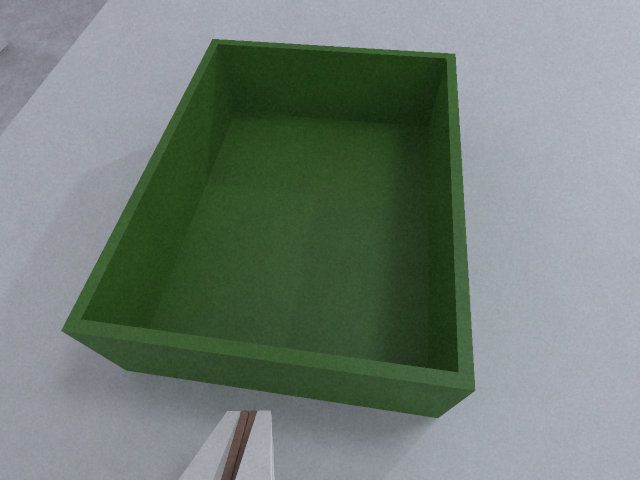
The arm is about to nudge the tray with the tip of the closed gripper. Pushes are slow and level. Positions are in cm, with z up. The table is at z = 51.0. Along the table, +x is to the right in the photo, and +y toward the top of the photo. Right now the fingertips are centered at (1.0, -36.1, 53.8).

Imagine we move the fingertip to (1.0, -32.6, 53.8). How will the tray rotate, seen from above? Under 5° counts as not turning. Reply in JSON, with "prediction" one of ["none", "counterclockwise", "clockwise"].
{"prediction": "none"}

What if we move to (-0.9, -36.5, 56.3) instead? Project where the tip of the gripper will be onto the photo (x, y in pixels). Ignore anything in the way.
(140, 438)

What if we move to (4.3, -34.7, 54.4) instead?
(371, 375)

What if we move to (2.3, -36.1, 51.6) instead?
(302, 442)

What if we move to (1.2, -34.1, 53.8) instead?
(265, 362)

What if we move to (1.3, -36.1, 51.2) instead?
(272, 444)
